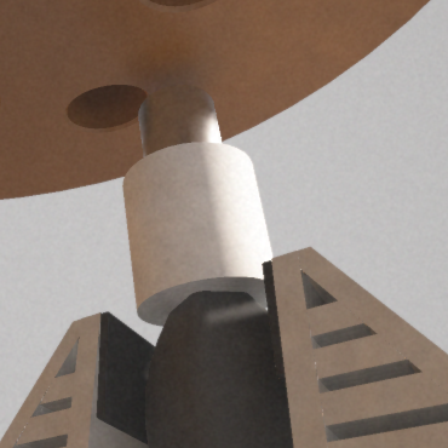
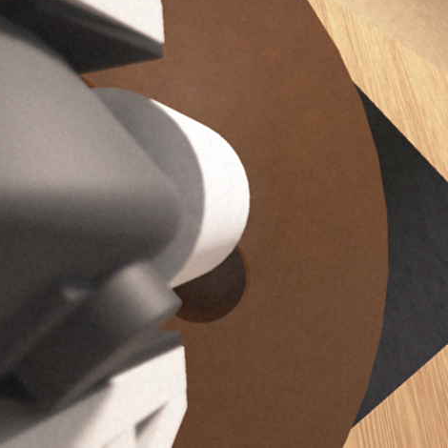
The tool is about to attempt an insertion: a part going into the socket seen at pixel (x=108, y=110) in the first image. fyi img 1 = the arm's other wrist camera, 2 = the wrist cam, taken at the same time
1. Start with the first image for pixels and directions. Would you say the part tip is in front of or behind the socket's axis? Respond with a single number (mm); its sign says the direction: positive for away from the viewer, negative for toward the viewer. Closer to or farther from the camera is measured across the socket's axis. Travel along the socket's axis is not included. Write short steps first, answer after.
Tip at (175, 108), socket at (108, 110)
Gap along the axis ≈ 4.5 mm
Pushed straight in, it lands at (169, 84)
Its miss has a component of 11.5 px toward the viewer
Scale that way ≈ 3.17 px/mm
Offset = 11.5 / 3.17 = 3.6 mm
=> -3.6
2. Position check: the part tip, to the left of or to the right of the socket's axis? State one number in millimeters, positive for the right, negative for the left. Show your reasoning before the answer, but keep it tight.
Tip at (175, 108), socket at (108, 110)
Gap along the axis ≈ 4.5 mm
Pushed straight in, it lands at (169, 84)
Its miss has a component of 65.5 px to the right
Scale that way ≈ 6.05 px/mm
Offset = 65.5 / 6.05 = 10.8 mm
=> 10.8
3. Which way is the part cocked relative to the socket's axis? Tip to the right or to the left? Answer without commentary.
Right
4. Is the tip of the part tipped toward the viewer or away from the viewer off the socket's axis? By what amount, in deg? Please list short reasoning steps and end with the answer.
If it were straight, the part would be seen about 61° from end-on
It's seen about 53° from end-on
Its back end leans 61 - 53 = 8° toward the viewer, so its tip points away from the viewer
=> 8° away
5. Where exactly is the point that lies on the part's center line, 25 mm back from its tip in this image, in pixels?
(199, 249)
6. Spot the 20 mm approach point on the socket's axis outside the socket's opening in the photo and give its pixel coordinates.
(130, 219)
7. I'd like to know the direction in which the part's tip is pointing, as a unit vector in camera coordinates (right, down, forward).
[-0.11, -0.90, 0.41]
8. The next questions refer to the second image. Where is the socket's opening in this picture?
(199, 277)
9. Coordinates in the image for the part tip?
(198, 200)
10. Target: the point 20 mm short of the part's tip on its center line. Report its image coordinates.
(150, 199)
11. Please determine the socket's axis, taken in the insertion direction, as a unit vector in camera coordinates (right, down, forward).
[0.08, 0.03, 1.00]
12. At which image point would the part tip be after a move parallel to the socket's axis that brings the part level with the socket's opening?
(201, 201)
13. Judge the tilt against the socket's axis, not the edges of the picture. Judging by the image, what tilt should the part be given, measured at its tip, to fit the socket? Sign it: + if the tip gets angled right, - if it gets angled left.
-9°
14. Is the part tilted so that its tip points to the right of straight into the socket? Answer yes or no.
yes
